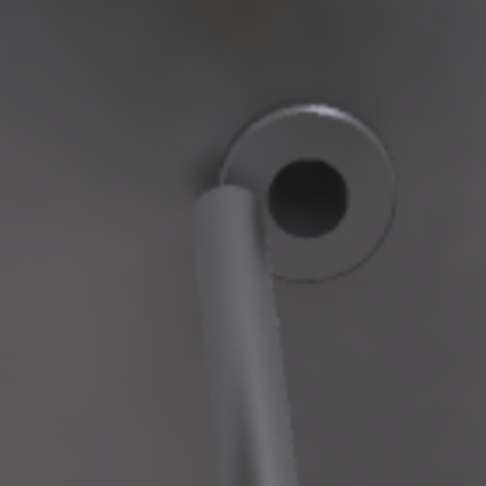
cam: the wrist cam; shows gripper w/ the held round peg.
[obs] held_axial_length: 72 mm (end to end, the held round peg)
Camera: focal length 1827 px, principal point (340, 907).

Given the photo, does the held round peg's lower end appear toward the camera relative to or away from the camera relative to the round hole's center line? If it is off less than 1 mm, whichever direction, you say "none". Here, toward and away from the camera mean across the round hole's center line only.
none

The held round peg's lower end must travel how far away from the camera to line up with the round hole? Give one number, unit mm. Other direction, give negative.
-0.5

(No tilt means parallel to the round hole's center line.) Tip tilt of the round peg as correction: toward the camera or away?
As correction, the tip should be tilted 16° away from the camera.

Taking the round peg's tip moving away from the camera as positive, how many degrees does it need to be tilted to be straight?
16°

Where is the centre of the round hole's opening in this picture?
(308, 199)

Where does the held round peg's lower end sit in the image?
(227, 215)

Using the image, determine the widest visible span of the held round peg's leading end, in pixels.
71 px

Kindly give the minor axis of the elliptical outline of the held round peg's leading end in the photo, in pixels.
58 px

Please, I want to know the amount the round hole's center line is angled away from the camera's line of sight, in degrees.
23 degrees

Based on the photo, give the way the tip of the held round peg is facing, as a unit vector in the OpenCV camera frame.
[-0.11, -0.87, 0.49]

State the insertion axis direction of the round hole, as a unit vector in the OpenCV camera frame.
[-0.06, -0.70, 0.71]

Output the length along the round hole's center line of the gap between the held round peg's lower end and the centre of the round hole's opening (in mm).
1.0 mm

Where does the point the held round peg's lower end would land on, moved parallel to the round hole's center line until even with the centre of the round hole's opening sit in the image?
(227, 210)

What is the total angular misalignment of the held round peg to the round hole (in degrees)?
16 degrees
